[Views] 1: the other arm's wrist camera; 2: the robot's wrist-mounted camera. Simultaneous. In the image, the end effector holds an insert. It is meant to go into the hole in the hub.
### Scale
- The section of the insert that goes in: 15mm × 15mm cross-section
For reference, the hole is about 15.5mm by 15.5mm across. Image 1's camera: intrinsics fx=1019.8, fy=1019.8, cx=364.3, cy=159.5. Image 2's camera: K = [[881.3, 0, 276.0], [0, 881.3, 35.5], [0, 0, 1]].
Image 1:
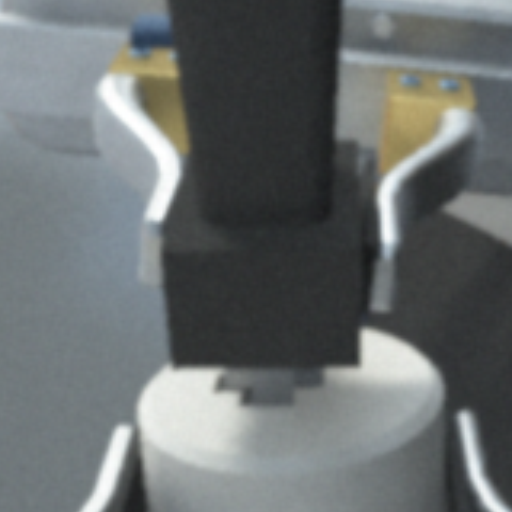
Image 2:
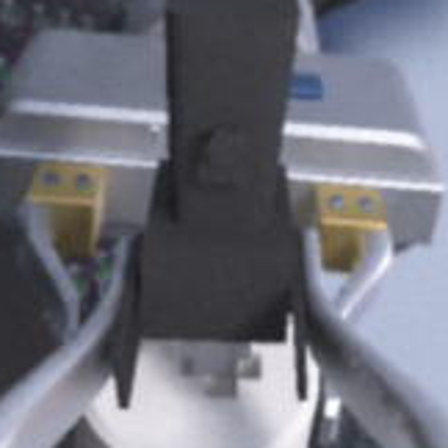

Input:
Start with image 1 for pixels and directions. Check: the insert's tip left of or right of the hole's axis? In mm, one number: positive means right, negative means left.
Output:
2

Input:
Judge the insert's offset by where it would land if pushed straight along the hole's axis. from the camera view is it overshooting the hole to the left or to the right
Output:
to the right

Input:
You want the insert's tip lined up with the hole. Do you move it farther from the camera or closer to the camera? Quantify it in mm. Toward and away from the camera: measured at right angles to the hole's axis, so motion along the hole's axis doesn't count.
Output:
Farther, 2 mm

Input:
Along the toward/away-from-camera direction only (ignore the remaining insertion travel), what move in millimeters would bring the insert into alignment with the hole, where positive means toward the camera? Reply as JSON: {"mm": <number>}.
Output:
{"mm": -2}

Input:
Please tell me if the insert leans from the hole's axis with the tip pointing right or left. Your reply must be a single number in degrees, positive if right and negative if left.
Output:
-1

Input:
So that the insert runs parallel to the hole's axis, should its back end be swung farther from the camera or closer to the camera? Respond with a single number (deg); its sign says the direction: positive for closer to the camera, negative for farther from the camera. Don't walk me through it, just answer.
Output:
-12

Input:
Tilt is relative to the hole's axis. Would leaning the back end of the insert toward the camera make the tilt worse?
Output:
Yes
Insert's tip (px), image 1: [276, 375]
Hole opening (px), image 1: [264, 381]
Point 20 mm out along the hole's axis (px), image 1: [256, 261]
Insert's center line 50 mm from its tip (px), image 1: [263, 74]
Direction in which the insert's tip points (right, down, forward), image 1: [0.00, 0.89, 0.45]
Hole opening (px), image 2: [221, 364]
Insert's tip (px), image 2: [211, 349]
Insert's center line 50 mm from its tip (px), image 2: [226, 113]
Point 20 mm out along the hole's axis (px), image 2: [231, 290]
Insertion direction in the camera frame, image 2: [-0.12, 0.86, 0.49]
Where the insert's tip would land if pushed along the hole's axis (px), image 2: [211, 355]
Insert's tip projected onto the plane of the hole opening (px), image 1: [277, 385]

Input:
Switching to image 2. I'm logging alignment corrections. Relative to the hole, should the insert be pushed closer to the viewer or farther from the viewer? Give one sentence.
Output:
It should be pushed closer to the viewer.

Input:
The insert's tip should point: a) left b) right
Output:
a

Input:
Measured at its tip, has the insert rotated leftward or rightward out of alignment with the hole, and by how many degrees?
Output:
Rightward, 3°
